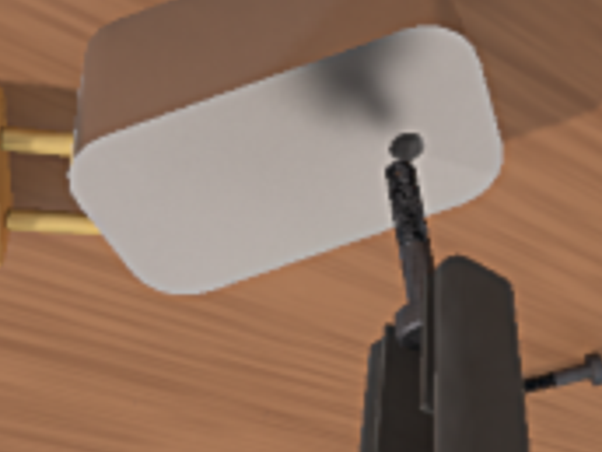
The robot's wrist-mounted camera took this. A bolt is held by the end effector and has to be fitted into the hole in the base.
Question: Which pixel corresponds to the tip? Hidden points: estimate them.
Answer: [399, 168]
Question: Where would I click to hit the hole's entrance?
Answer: [407, 147]
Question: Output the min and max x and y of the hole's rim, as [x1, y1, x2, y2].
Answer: [389, 132, 424, 161]
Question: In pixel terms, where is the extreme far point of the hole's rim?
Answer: [411, 161]
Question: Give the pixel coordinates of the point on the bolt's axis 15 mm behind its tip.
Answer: [414, 249]
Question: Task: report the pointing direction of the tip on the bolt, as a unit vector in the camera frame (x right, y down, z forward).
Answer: [-0.17, -0.84, 0.51]
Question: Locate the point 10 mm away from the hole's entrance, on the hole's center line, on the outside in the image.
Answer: [418, 186]
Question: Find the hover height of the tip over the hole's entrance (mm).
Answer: 7.2
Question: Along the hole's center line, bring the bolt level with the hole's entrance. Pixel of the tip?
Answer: [391, 141]
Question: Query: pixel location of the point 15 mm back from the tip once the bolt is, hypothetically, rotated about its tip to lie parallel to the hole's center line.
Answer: [418, 233]
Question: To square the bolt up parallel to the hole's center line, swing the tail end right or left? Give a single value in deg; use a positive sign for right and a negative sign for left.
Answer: 5
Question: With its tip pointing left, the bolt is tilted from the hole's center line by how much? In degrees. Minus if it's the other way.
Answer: -5
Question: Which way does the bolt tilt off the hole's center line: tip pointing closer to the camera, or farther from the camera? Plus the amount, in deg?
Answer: 13° closer
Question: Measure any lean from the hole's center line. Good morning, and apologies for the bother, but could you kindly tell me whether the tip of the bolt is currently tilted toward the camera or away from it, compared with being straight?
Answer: Toward
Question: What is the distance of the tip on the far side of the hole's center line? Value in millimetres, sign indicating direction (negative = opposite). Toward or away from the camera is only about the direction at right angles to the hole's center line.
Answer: -2.1
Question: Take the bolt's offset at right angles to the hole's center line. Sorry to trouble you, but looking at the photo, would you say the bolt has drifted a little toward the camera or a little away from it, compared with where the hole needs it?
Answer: toward
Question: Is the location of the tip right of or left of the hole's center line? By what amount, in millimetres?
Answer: 2.1 mm left
